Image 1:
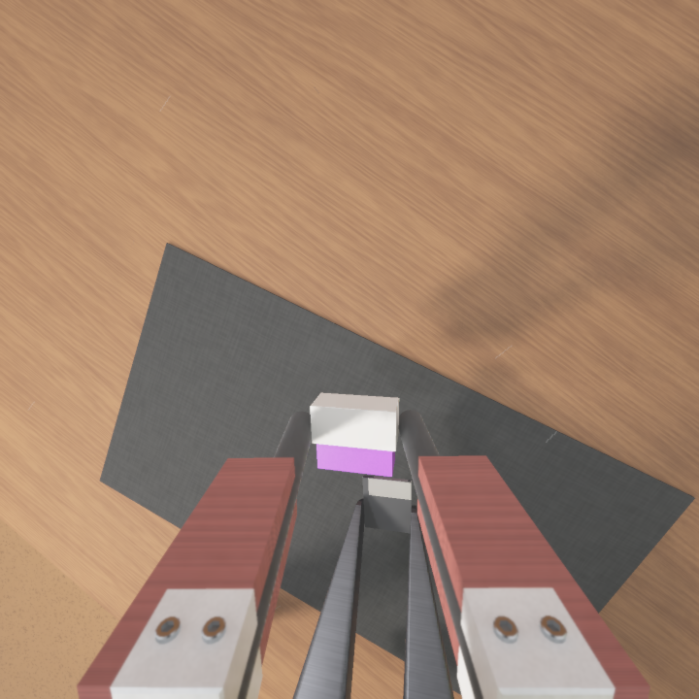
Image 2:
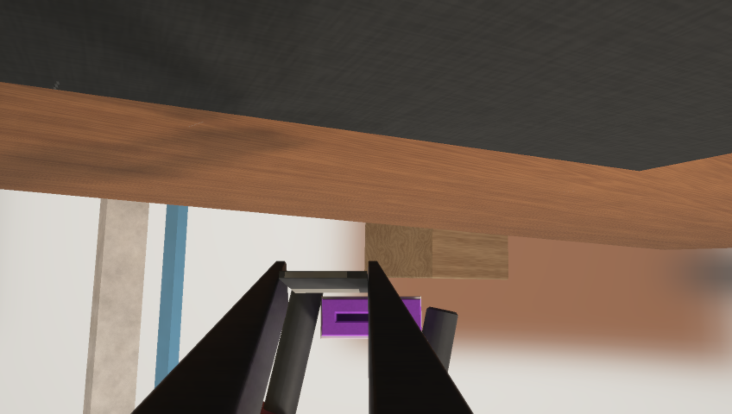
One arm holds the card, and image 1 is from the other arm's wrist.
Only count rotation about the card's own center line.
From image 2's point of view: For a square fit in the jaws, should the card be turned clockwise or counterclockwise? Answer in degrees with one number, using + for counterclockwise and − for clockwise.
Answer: 0
